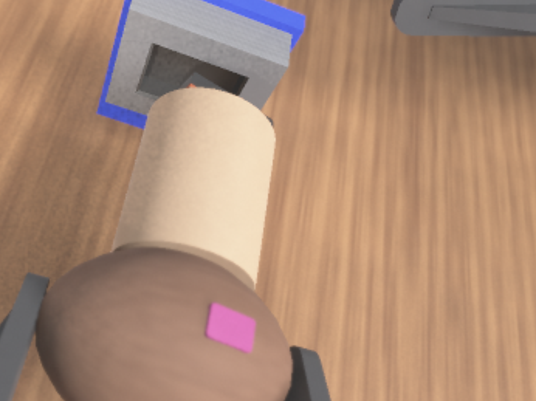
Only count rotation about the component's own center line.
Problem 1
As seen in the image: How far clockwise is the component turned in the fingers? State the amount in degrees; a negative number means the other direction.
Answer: 16
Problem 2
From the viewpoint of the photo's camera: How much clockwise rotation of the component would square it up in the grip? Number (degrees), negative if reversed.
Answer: -16
